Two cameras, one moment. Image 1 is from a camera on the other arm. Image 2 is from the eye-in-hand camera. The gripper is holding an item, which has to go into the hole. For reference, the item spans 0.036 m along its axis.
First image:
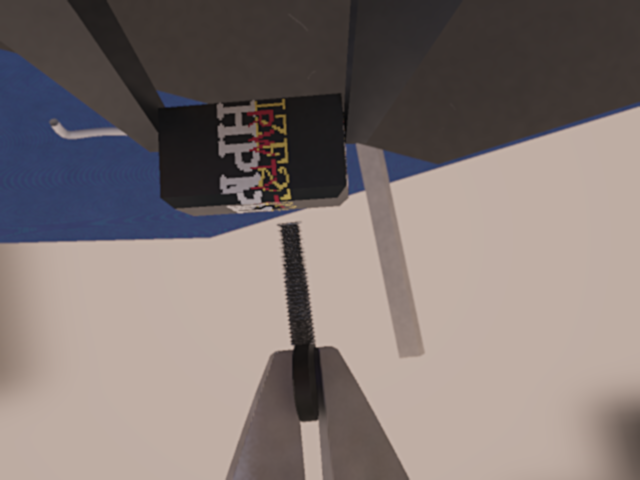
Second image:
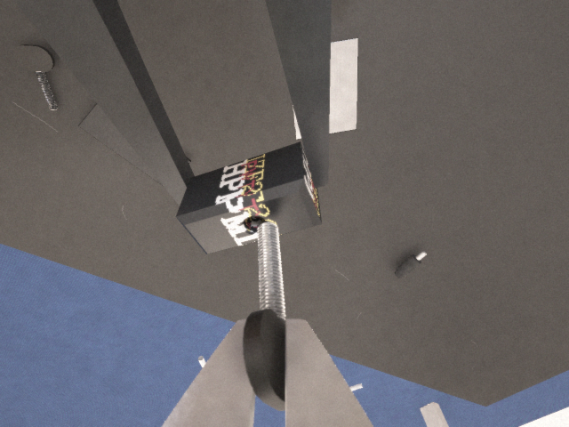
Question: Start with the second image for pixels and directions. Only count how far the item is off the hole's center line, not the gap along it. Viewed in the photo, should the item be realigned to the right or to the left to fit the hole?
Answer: Left
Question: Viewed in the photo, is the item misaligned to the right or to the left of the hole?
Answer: Right
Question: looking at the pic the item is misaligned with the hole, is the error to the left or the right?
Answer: to the right
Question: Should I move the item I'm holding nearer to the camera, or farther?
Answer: I should move it farther.
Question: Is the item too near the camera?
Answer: Yes
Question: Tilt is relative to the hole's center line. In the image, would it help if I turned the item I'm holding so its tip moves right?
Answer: Yes
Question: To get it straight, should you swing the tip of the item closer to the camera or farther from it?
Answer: farther
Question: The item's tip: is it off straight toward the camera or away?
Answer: Toward, by 3.4°.
